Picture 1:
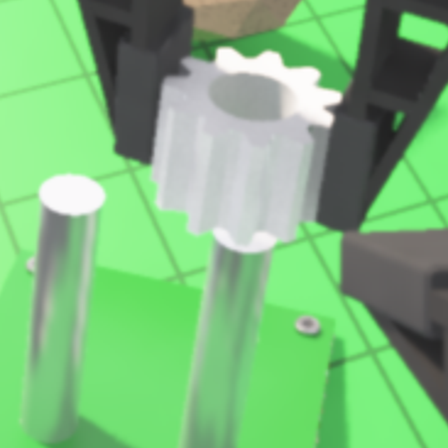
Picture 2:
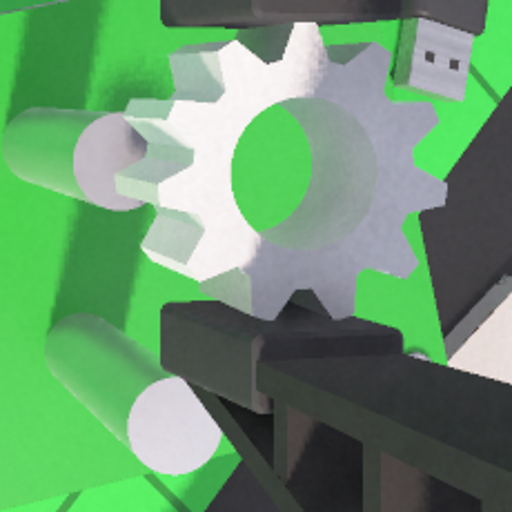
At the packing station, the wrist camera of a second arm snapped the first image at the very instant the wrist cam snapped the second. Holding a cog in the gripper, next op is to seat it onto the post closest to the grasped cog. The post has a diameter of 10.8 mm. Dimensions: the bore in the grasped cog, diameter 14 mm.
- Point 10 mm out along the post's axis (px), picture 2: x=142, y=165
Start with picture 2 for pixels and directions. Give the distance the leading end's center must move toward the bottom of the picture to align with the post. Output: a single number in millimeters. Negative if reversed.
+0.3
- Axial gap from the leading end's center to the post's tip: 14.5 mm
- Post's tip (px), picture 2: x=121, y=161
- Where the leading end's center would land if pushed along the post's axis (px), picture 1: x=225, y=264
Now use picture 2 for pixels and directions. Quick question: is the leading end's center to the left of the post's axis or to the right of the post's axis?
Right
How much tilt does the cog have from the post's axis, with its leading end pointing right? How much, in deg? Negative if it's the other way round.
0
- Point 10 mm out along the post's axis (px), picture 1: x=253, y=183
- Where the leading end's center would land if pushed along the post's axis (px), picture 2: x=207, y=158
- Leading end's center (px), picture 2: x=246, y=164
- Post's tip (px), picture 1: x=245, y=231
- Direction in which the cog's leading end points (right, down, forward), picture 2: [-0.15, 0.00, 0.99]
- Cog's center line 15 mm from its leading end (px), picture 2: x=294, y=171
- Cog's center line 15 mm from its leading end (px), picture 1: x=250, y=111
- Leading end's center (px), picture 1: x=237, y=191
